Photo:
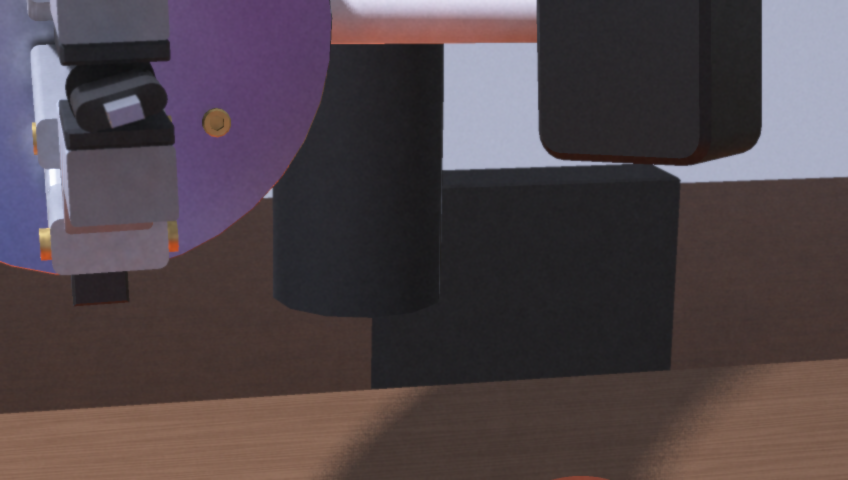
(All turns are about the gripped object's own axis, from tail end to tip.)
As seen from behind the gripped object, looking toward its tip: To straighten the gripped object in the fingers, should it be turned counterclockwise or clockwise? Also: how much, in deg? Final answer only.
14 degrees counterclockwise
